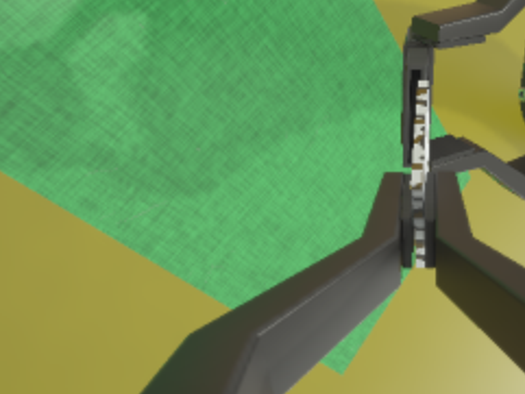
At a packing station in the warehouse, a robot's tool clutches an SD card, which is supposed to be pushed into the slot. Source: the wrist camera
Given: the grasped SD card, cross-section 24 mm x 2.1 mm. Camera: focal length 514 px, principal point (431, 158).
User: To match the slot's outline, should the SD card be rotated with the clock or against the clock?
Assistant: with
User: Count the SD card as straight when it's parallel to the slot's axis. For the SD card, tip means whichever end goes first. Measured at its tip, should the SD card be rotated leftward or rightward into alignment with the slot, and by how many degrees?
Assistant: Rightward, 2°
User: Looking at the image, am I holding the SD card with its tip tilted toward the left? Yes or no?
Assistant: Yes
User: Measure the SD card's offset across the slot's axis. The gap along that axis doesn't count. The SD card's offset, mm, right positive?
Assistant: 2.5 mm
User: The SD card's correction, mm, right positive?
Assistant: -2.5 mm
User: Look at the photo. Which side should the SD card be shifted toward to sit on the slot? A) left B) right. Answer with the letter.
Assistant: A
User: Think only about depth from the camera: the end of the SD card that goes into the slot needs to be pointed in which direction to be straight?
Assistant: Away from the camera
